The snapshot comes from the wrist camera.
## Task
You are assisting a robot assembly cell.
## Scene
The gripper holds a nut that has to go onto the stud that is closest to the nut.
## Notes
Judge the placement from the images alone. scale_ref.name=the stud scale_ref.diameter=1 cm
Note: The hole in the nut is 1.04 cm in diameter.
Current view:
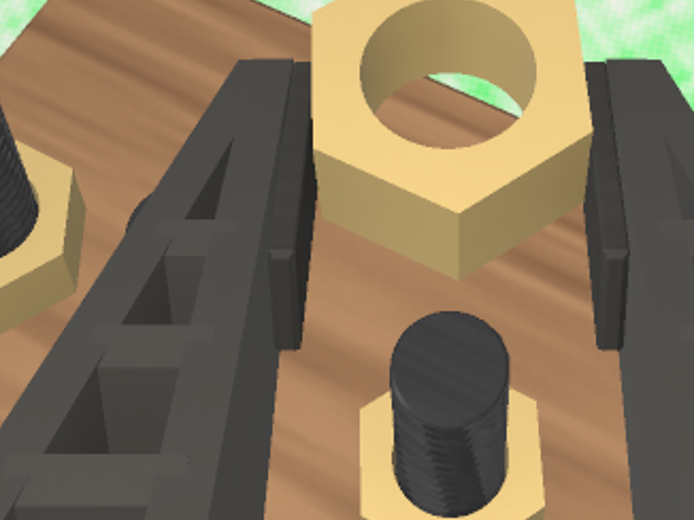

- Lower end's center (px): (449, 144)
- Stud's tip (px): (449, 366)
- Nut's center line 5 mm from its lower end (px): (448, 101)
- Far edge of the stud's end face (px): (449, 309)
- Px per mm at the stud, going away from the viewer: 12.2
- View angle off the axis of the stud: 23 deg
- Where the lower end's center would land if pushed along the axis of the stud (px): (451, 392)
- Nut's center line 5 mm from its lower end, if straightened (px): (448, 101)
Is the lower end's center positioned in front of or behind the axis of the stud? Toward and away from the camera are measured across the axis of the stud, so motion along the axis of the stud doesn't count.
In front
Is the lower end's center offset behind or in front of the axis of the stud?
In front
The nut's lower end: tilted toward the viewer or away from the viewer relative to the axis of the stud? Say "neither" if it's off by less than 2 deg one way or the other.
neither
